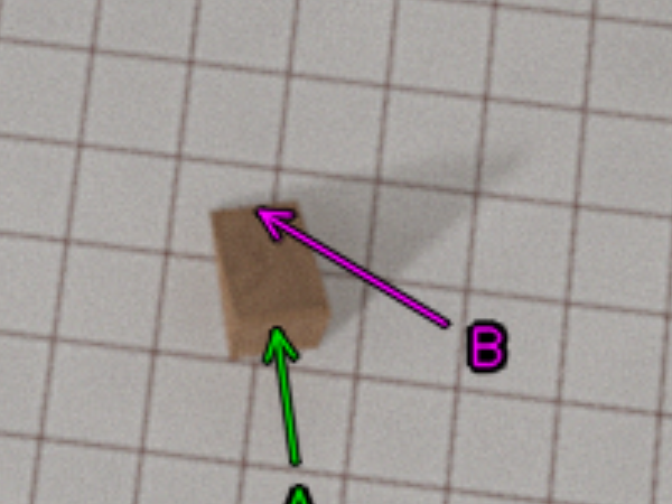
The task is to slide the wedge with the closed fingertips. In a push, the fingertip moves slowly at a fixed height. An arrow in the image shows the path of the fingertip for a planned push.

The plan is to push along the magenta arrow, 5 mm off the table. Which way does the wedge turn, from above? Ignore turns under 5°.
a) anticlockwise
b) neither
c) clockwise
a
